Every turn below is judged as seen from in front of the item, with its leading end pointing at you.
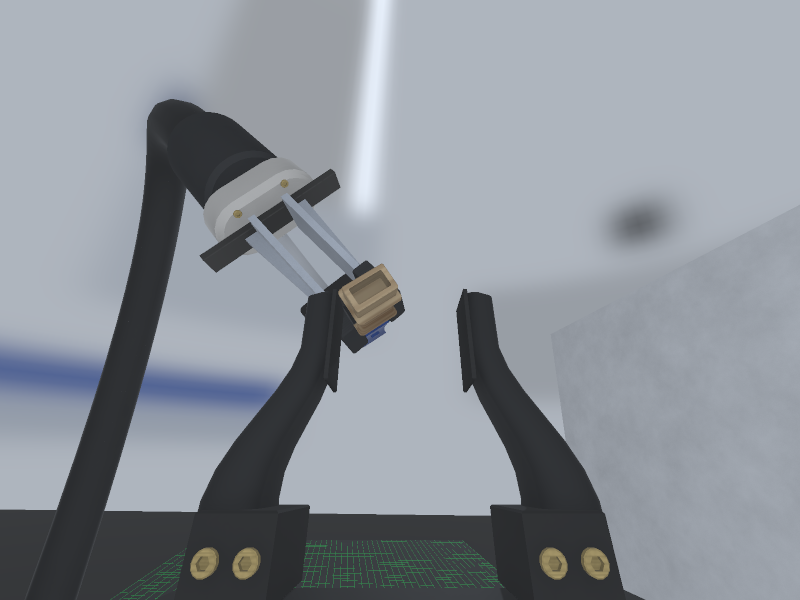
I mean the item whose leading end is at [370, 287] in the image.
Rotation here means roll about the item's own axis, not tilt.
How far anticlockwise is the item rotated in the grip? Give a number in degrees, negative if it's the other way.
-7
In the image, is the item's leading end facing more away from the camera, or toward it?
toward
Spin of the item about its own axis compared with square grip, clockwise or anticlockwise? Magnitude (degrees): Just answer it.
7° clockwise
